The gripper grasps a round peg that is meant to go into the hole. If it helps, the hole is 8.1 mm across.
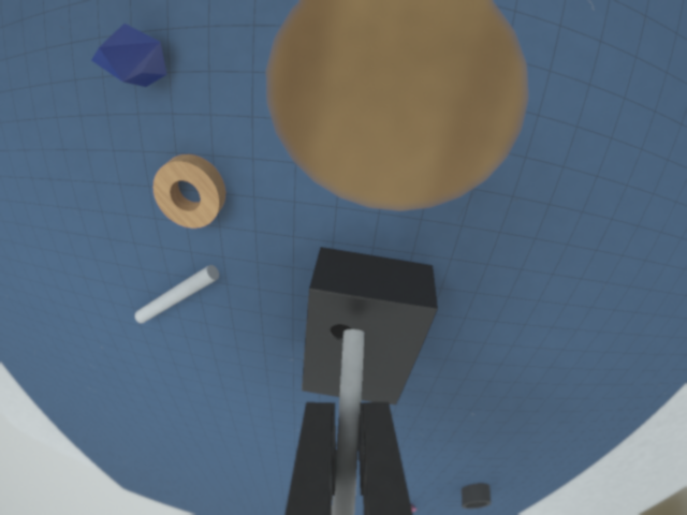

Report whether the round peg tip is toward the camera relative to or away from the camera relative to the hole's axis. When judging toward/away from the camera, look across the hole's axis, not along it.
Toward
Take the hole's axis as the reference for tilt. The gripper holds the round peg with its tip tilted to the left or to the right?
The tip is tilted to the left.
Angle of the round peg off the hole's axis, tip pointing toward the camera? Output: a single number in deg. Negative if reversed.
24
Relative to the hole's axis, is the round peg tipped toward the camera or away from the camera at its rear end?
Away
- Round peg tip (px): (354, 332)
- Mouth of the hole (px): (341, 332)
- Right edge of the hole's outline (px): (352, 334)
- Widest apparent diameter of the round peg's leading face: 20 px
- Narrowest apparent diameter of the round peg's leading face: 6 px
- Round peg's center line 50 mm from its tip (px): (345, 481)
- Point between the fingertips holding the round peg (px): (347, 425)
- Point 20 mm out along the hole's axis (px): (334, 376)
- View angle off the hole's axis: 49°
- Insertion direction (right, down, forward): [0.11, -0.60, 0.79]
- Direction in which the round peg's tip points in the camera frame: [0.06, -0.88, 0.48]
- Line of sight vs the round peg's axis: 73°
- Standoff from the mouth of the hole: 6.3 mm
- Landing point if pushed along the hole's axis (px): (355, 319)
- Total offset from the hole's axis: 9.2 mm
